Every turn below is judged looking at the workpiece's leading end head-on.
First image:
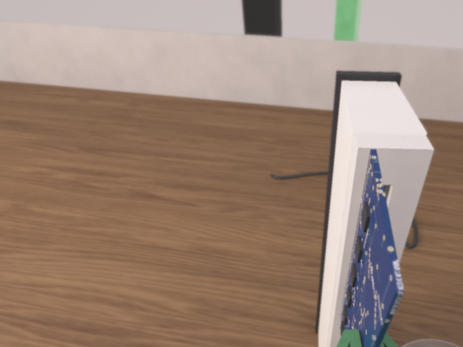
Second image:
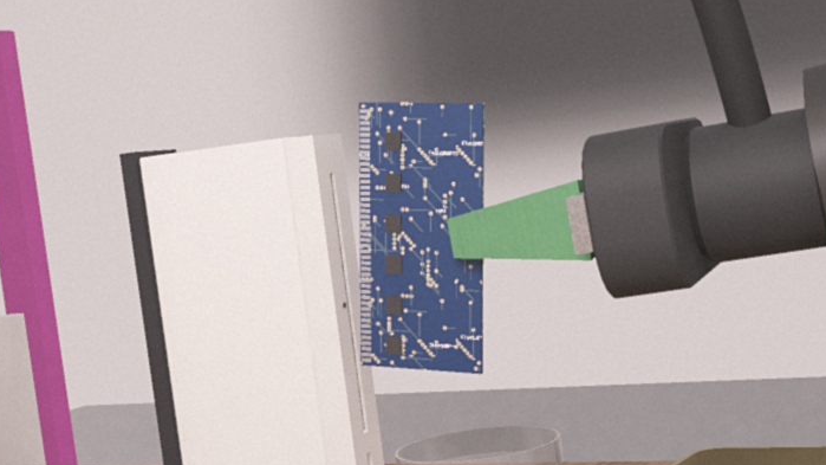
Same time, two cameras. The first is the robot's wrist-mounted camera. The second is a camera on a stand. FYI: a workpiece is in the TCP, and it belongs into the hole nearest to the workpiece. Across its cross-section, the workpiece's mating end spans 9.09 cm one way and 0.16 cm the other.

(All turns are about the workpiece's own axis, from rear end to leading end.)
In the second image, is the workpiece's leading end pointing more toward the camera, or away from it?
away
